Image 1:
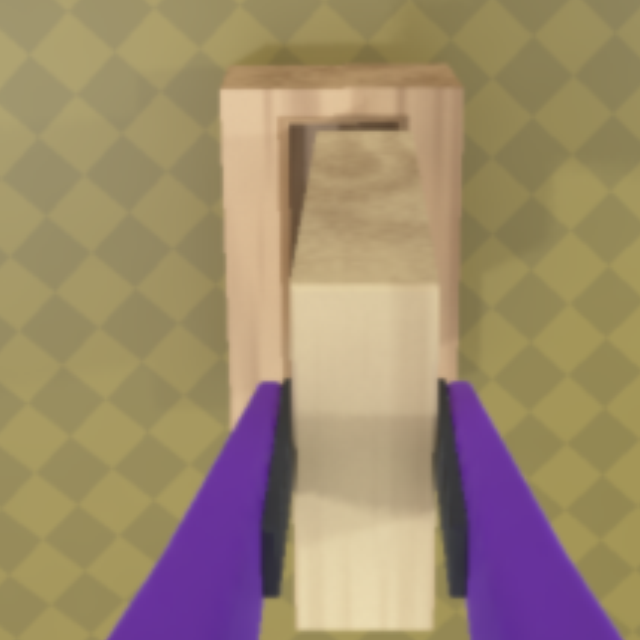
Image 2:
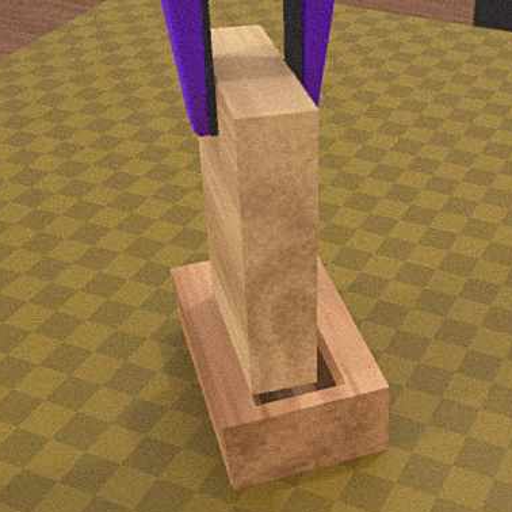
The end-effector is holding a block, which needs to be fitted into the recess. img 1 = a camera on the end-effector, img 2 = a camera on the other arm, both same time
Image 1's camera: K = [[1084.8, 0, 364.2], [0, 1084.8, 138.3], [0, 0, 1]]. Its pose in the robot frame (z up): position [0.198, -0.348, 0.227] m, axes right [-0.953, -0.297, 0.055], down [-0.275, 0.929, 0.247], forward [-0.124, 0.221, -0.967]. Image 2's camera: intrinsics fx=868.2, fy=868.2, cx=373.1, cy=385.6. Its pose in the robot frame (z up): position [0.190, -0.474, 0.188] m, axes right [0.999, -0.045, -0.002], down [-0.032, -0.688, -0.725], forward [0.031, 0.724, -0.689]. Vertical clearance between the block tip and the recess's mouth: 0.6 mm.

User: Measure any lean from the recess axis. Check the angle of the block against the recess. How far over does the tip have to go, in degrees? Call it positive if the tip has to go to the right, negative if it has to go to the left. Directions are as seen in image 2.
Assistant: +3°
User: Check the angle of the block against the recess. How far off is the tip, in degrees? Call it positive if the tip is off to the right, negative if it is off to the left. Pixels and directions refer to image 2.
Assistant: -3°
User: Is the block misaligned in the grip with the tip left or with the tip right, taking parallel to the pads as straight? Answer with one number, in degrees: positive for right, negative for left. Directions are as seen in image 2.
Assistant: 0
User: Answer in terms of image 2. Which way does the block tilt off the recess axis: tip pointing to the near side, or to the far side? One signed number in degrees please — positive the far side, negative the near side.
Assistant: -1
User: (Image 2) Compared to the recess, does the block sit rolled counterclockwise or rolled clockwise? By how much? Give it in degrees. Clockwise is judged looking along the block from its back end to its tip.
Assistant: 0°
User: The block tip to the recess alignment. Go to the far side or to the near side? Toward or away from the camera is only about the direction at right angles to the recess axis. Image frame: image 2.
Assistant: Far side
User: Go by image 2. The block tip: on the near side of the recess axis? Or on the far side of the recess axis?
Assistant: Near side
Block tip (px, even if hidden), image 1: (364, 249)
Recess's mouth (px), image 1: (344, 253)
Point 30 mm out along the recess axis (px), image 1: (350, 314)
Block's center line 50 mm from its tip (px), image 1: (364, 363)
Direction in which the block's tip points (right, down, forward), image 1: [0.00, -0.25, 0.97]
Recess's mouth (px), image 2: (274, 332)
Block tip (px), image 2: (261, 335)
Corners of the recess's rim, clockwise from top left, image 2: (218, 288), (285, 274), (337, 380), (261, 399)
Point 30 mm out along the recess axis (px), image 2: (265, 246)
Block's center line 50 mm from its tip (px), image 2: (254, 180)
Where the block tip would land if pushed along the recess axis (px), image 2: (262, 336)
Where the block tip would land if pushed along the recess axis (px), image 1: (364, 248)
